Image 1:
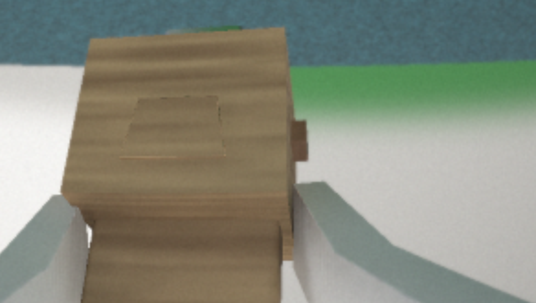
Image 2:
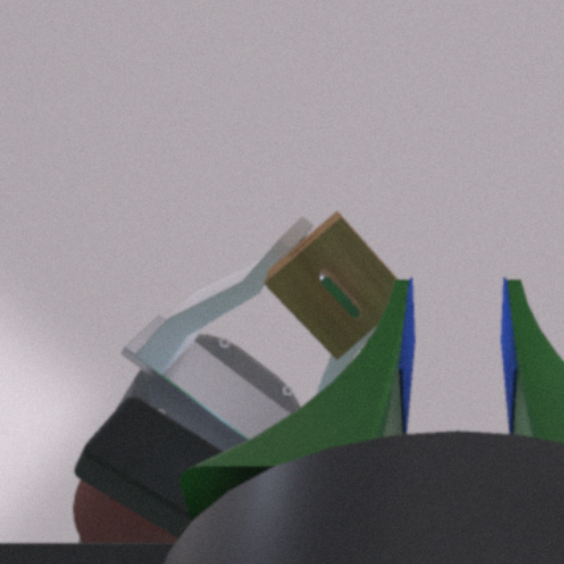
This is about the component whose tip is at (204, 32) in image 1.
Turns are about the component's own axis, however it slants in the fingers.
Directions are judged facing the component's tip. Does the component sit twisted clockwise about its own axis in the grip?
Yes
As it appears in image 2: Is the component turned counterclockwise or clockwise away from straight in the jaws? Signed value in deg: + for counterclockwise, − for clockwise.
-9.6
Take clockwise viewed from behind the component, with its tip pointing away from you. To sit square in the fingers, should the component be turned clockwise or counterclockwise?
Clockwise
